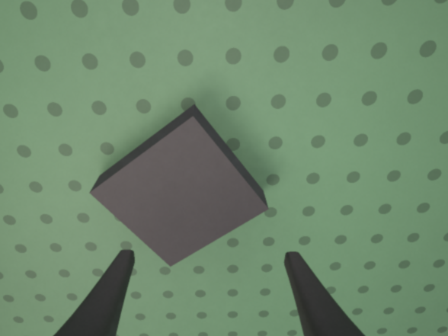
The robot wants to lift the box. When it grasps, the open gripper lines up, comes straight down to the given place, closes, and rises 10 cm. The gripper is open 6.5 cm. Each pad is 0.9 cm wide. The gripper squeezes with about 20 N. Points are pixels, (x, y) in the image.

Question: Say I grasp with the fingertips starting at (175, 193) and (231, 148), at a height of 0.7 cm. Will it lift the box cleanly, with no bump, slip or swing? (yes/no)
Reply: no
